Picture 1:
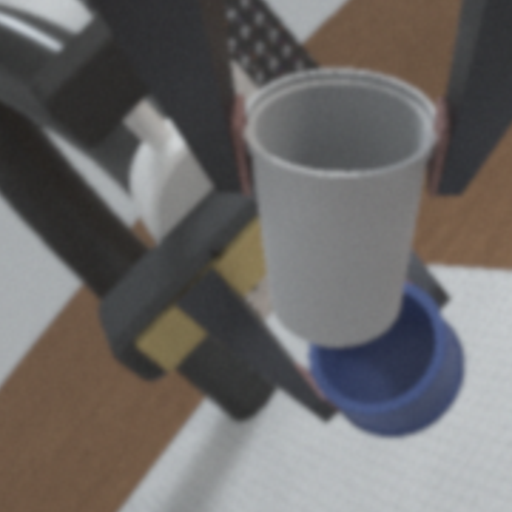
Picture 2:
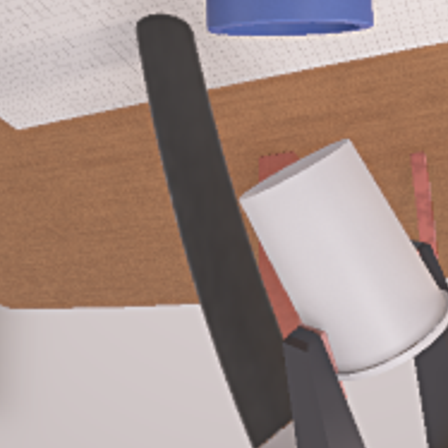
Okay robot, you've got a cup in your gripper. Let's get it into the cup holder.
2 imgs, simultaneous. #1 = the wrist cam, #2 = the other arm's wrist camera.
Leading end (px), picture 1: (335, 296)
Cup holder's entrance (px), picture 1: (375, 344)
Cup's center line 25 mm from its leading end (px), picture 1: (337, 216)
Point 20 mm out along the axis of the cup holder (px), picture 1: (354, 318)
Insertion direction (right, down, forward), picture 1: [0.31, 0.37, 0.87]
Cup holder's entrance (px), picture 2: (290, 29)
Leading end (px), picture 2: (293, 168)
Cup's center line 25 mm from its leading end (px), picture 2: (342, 255)
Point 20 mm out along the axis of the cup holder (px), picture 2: (292, 111)
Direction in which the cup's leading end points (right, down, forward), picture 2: [-0.48, -0.88, 0.01]
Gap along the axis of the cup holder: 3.40 cm
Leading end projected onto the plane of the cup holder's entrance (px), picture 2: (289, 29)
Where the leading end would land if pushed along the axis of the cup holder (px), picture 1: (374, 344)

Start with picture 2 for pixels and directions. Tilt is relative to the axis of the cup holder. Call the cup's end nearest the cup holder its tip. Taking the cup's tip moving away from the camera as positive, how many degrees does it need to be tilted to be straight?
-2°

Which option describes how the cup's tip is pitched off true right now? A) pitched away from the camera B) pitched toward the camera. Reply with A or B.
A

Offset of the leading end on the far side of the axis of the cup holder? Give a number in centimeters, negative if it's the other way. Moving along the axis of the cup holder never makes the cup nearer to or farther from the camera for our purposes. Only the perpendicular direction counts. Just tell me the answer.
-0.02

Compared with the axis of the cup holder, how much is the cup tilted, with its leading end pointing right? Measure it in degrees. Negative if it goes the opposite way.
-27

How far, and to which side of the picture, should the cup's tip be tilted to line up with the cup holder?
27° to the right

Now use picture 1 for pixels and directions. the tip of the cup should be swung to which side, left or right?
right

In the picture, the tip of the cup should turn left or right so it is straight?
right
